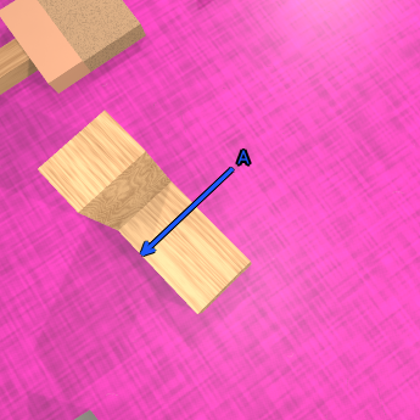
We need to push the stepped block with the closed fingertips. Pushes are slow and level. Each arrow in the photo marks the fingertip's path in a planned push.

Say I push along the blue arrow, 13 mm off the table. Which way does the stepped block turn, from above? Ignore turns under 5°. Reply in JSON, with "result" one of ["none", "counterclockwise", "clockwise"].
{"result": "clockwise"}
